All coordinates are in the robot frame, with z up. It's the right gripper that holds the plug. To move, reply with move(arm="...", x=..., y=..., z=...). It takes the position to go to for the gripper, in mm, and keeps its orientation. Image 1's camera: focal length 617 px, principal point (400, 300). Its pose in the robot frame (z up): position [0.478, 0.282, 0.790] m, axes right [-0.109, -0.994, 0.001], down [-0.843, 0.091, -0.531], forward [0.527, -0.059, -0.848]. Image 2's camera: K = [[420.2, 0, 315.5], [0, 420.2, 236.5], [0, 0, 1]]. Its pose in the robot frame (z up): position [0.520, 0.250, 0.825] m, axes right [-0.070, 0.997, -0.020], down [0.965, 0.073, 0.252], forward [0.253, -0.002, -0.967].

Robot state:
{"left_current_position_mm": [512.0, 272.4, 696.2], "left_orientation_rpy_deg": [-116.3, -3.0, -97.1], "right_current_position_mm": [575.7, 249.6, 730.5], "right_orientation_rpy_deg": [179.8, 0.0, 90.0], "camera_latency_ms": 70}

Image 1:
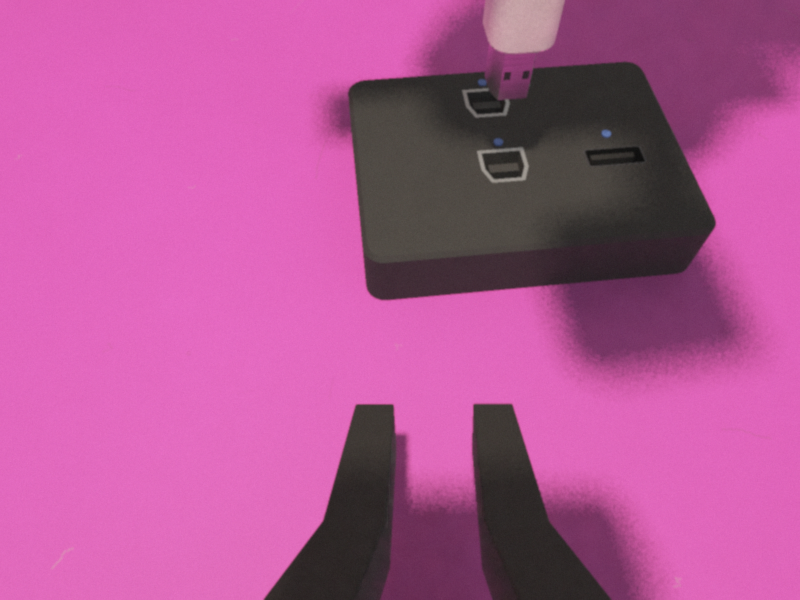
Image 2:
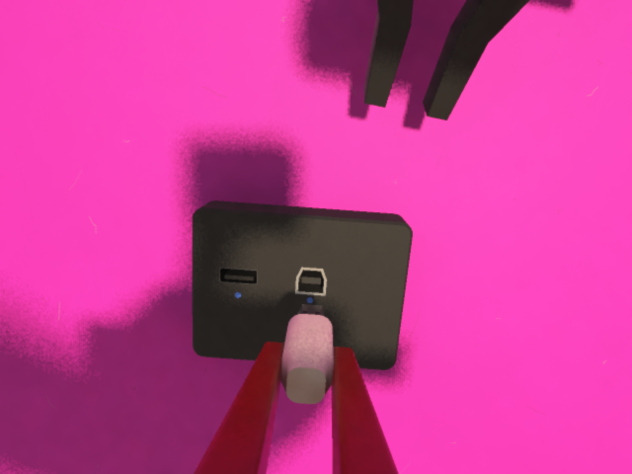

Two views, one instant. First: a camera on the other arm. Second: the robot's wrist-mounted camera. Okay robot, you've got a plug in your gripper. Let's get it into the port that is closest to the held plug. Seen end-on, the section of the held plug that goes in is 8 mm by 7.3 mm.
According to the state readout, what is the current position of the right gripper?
[575.7, 249.6, 730.5]
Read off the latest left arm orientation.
[-116.3, -3.0, -97.1]
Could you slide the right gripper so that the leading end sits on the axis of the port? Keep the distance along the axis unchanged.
move(arm="right", x=571.1, y=248.8, z=730.5)
